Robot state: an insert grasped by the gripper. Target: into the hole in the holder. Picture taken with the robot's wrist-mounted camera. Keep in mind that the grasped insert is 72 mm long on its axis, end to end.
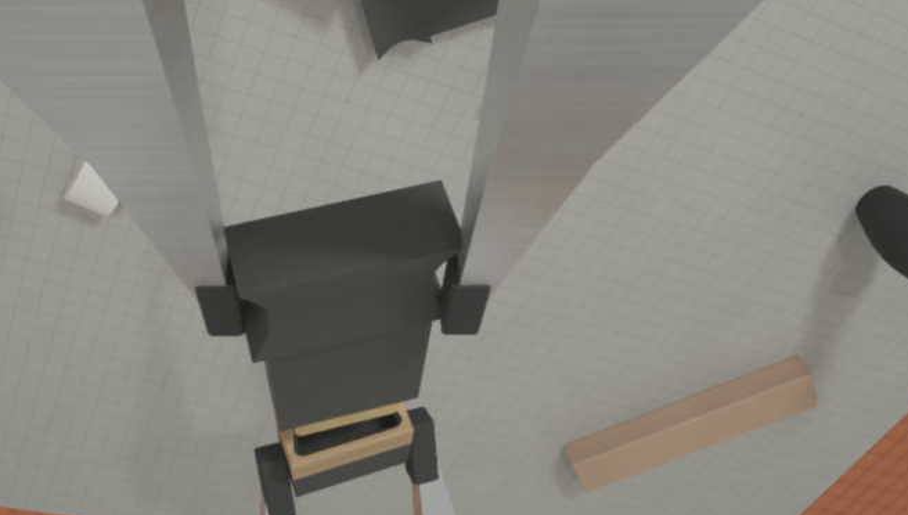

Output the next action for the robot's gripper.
Turn the insert 3° anticlockwise, as seen from its back end. Then guide it straight in.
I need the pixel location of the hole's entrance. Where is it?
(343, 419)
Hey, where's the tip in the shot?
(343, 406)
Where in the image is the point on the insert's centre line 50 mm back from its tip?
(343, 302)
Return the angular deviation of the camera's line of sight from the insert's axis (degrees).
22°
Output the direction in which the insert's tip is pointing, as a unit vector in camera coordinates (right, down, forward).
[0.00, 0.49, 0.87]
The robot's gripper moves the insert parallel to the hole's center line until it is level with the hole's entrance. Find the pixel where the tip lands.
(343, 419)
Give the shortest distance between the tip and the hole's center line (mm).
0.1 mm
